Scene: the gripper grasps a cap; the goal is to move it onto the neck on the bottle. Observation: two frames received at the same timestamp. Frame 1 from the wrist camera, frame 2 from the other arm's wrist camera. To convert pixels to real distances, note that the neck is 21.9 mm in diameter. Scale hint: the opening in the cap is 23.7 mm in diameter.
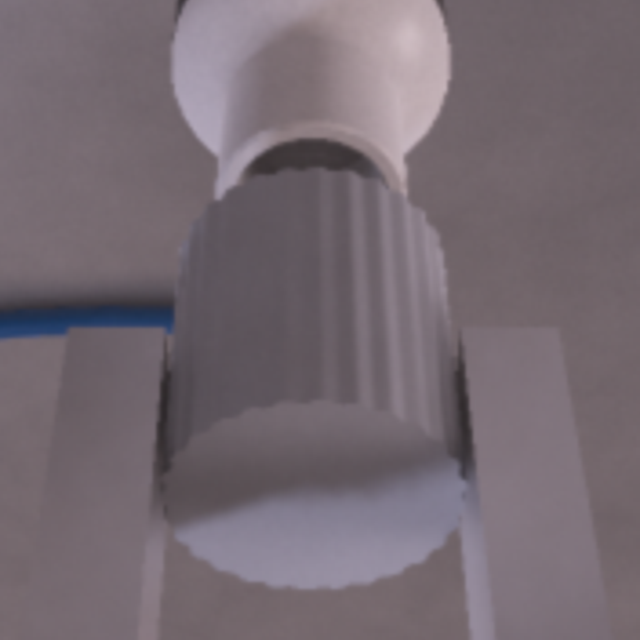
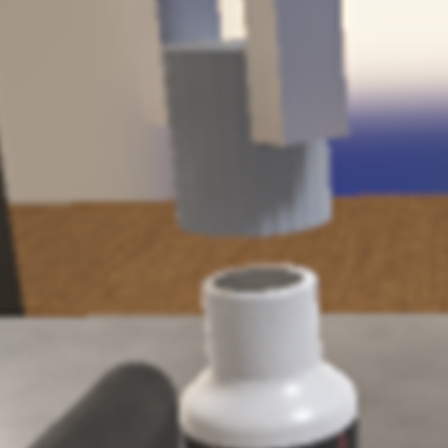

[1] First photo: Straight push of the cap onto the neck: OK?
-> Yes. It's lined up and straight, so guide it straight on.

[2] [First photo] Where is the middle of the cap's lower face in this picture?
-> (311, 270)

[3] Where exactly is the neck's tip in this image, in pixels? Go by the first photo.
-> (311, 200)

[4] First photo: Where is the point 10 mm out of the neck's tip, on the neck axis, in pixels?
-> (312, 259)

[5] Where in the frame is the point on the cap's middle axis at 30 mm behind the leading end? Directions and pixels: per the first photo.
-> (313, 486)

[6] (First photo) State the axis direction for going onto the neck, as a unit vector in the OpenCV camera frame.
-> [0.00, -0.73, 0.68]

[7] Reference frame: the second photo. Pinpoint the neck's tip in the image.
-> (258, 279)

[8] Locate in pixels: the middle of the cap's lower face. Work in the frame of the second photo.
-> (254, 219)

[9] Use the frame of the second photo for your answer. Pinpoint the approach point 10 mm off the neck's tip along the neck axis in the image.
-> (255, 228)

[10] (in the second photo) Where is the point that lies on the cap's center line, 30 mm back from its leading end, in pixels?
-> (242, 54)

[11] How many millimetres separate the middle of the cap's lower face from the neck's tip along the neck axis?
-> 11.8 mm

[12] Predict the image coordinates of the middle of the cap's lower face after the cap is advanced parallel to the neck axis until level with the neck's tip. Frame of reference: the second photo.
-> (259, 279)

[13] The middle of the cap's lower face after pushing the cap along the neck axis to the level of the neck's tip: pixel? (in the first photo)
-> (310, 200)
